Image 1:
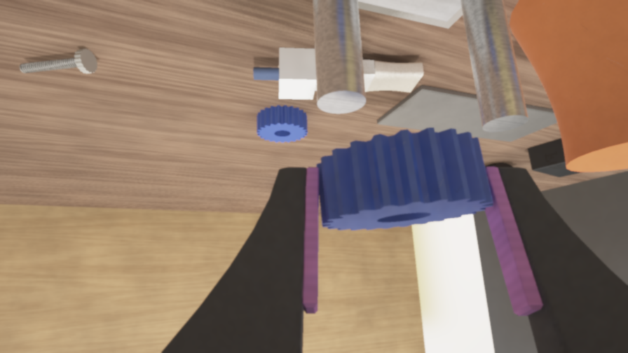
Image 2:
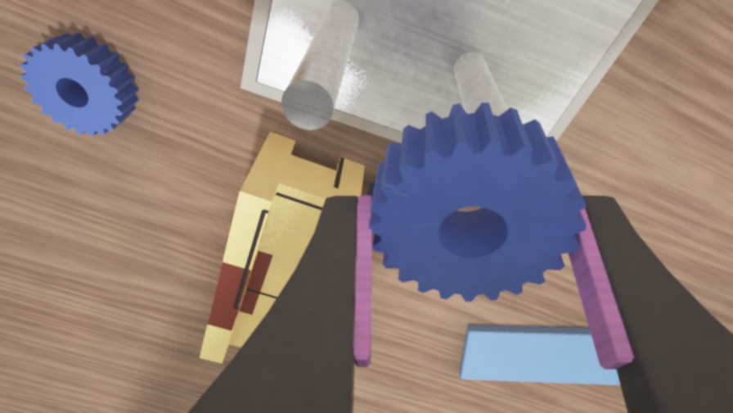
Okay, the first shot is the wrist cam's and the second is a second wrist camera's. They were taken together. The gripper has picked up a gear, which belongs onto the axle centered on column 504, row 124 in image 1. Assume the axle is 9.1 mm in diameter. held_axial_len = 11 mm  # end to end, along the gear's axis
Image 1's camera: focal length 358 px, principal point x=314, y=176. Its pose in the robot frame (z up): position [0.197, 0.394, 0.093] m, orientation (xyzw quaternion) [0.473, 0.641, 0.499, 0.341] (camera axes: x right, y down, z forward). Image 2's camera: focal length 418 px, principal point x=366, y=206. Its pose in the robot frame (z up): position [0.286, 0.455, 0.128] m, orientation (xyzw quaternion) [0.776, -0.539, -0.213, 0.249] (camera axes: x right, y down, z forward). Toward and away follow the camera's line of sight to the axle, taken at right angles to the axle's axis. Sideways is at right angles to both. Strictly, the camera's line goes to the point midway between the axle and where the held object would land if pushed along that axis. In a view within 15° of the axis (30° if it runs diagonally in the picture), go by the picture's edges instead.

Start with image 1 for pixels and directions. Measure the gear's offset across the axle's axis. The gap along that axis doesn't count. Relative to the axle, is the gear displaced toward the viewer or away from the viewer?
Toward the viewer

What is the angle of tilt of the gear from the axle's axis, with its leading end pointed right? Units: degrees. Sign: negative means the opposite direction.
-2.9

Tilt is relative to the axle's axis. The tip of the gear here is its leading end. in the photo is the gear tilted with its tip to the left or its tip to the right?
left
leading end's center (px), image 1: x=394, y=159
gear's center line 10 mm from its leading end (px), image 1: x=402, y=211
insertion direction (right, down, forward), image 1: [-0.03, -0.96, 0.27]
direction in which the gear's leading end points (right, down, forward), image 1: [-0.09, -0.96, 0.27]
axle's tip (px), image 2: x=307, y=106
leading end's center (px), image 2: x=467, y=188
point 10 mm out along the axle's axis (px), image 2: x=296, y=134
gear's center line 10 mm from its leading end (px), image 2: x=472, y=228
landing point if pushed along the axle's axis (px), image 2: x=459, y=155
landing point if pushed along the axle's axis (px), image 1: x=389, y=110
